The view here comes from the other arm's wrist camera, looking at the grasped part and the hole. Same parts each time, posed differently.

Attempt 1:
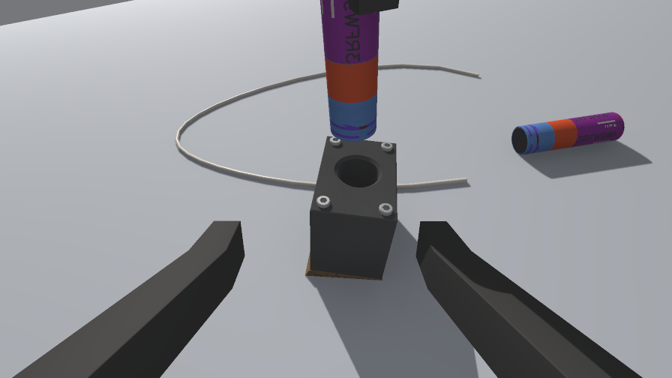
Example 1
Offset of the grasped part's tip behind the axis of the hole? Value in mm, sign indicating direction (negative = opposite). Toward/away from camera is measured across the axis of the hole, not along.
-2
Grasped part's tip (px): [353, 128]

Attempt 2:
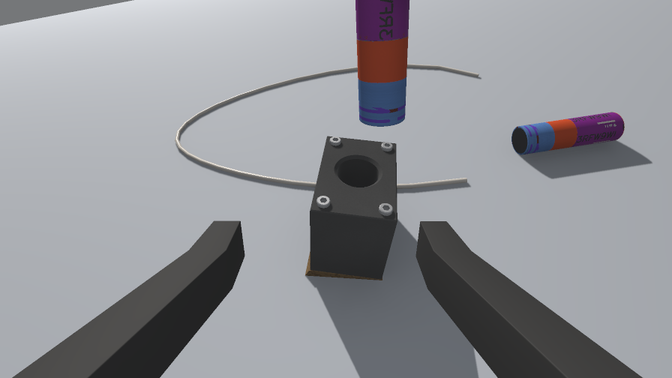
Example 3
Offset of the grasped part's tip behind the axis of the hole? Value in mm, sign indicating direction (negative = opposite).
4
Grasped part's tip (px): [381, 118]

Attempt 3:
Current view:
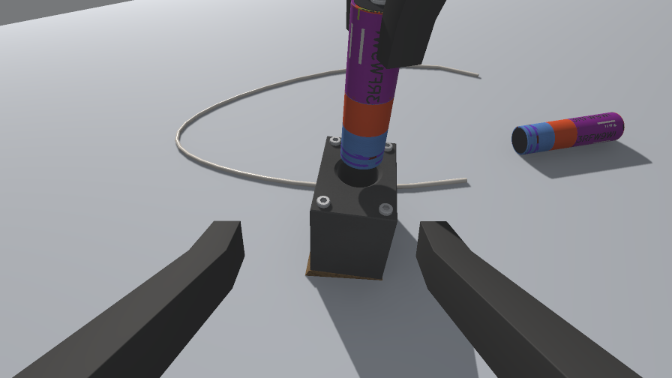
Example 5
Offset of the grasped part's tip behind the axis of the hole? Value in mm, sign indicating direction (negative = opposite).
-2
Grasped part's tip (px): [361, 155]

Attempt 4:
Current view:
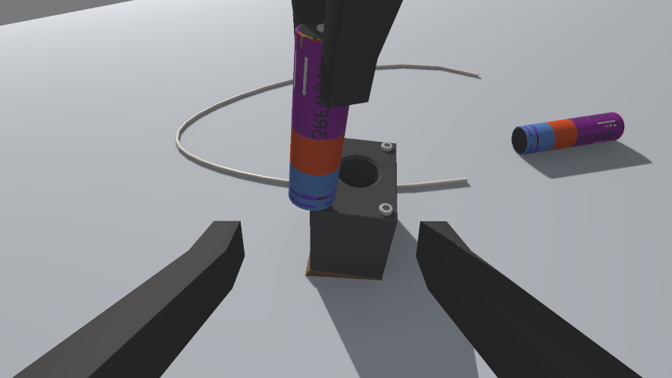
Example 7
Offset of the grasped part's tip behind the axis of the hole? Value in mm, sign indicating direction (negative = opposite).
-27
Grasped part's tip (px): [311, 195]

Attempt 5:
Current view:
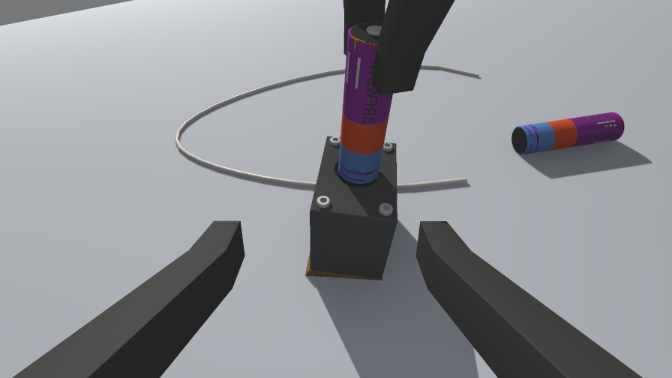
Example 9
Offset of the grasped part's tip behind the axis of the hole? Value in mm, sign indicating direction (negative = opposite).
0
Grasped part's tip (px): [358, 170]

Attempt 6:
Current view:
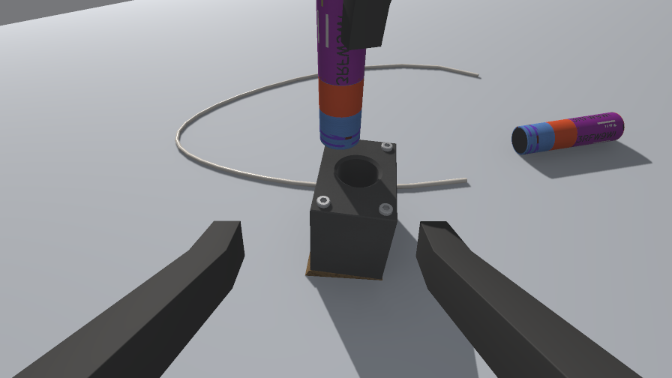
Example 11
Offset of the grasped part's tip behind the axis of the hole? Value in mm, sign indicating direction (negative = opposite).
12
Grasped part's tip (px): [339, 137]

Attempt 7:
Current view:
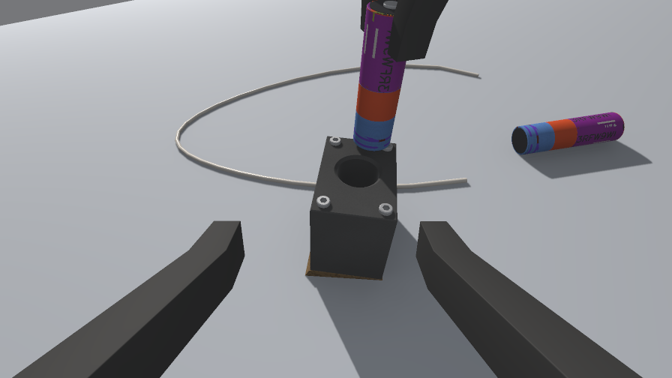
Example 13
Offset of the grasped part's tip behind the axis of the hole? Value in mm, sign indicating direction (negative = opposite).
25
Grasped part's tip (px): [371, 139]

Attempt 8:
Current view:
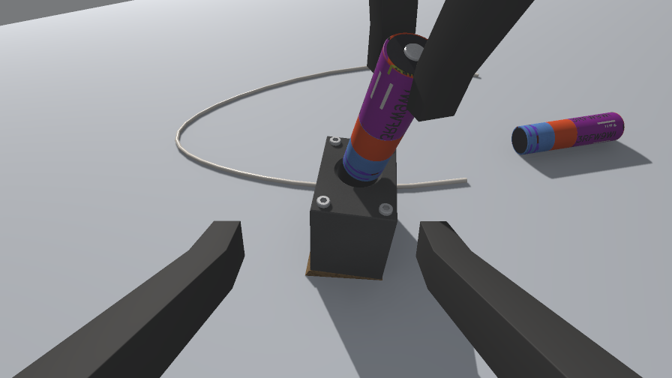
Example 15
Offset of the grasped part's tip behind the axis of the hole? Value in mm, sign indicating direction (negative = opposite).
-1
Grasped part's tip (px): [363, 163]
